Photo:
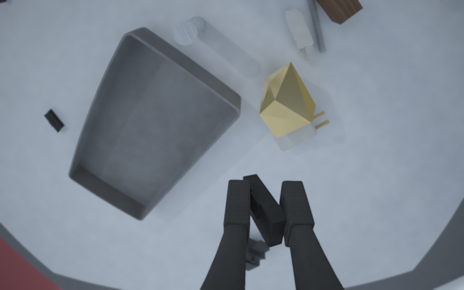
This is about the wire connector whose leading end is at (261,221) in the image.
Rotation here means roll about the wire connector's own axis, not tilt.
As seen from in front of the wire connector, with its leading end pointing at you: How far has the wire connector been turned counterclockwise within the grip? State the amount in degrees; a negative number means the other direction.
-21

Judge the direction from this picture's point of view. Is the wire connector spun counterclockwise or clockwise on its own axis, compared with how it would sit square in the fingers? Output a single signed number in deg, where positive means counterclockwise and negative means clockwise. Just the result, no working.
+21

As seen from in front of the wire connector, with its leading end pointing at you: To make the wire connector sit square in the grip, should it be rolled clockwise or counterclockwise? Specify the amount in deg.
Counterclockwise, 21 deg

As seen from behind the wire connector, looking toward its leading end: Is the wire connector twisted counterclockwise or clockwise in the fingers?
Counterclockwise
